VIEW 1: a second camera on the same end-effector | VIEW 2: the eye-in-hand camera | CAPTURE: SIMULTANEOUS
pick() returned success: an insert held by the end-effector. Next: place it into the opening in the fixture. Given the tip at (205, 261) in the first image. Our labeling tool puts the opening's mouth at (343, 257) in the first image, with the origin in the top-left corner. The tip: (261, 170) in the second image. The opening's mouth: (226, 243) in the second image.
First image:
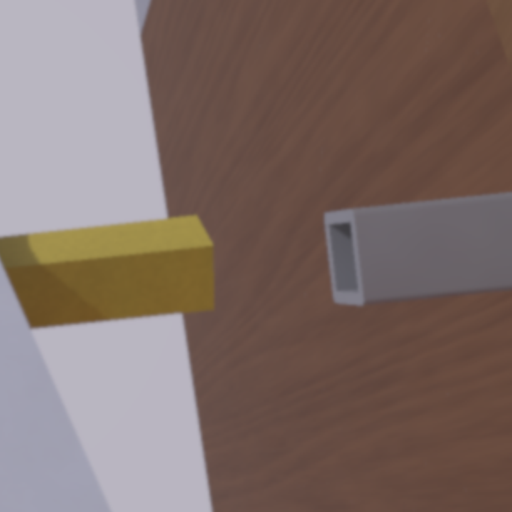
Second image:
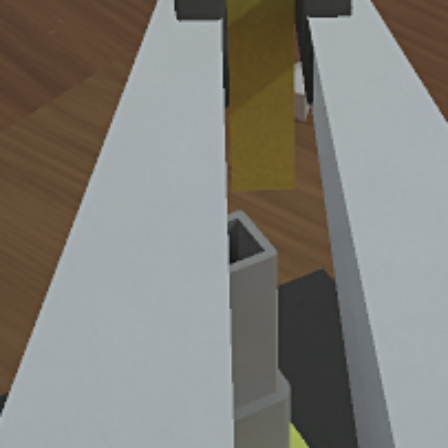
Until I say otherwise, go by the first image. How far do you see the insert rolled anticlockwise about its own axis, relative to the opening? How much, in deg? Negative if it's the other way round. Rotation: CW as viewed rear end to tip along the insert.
-27
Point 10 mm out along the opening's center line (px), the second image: (224, 191)
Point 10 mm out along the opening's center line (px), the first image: (264, 265)
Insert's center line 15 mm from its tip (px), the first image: (82, 275)
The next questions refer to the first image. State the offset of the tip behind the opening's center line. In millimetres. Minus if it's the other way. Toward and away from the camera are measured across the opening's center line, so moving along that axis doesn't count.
-9
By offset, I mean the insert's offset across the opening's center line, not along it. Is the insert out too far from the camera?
No
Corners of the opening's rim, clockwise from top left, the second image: (188, 236), (237, 218), (265, 251), (214, 270)
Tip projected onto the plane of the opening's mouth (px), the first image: (365, 245)
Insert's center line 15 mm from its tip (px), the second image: (260, 81)
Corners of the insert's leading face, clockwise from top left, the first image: (196, 215), (213, 245), (214, 309), (197, 277)
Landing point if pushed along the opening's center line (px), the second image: (263, 276)
